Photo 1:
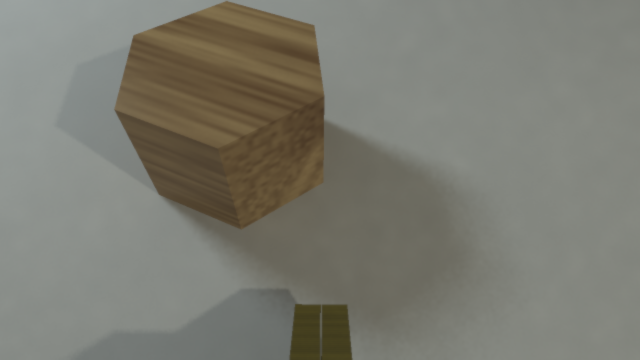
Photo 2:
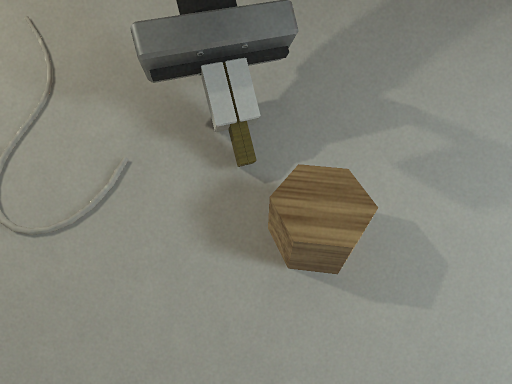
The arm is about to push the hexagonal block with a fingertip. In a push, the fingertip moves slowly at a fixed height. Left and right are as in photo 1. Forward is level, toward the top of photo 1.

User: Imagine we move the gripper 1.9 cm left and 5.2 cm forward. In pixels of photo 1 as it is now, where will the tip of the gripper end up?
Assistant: [263, 176]

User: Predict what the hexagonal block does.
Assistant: It slides along with almost no turn.

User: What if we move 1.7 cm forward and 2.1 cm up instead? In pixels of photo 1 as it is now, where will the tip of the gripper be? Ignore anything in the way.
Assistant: [321, 238]

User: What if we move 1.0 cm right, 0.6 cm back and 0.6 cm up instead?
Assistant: [362, 353]
